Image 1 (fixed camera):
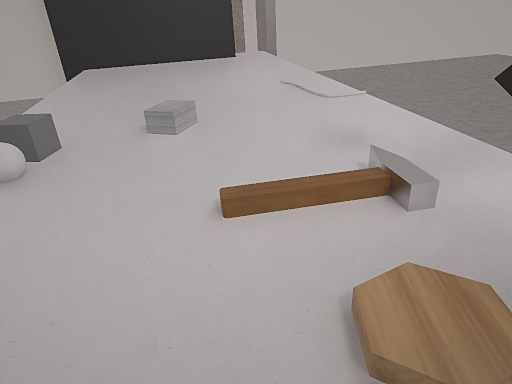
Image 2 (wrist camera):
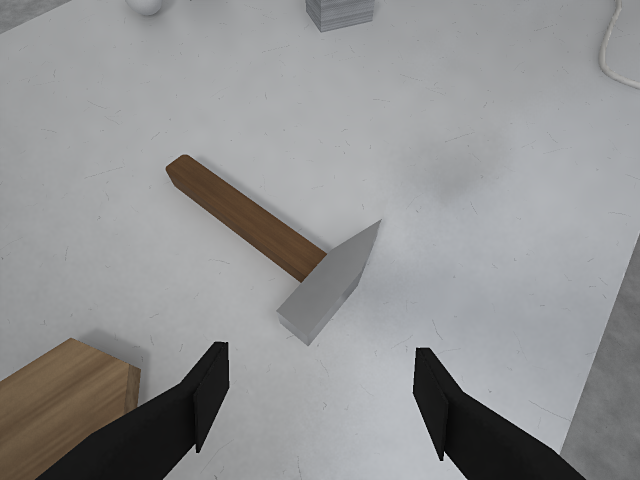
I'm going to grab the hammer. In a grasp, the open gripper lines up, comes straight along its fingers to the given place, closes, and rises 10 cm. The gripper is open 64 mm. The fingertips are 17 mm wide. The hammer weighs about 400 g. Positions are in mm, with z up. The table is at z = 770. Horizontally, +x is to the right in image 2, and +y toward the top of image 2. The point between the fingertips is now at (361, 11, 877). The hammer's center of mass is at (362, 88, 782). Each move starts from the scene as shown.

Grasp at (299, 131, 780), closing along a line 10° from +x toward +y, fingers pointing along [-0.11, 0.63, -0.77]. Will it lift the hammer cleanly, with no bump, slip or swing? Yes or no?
No

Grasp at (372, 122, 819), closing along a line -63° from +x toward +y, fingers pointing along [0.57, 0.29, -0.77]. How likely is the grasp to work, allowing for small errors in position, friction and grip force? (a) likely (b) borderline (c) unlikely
c

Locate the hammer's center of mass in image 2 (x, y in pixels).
(321, 277)

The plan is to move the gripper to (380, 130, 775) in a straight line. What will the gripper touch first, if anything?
The hammer

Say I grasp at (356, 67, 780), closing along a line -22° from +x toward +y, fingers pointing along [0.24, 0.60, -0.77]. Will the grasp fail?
No.

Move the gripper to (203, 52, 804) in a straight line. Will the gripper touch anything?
No

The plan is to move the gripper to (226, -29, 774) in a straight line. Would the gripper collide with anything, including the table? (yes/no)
yes

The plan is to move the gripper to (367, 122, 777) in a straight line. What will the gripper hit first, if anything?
The hammer
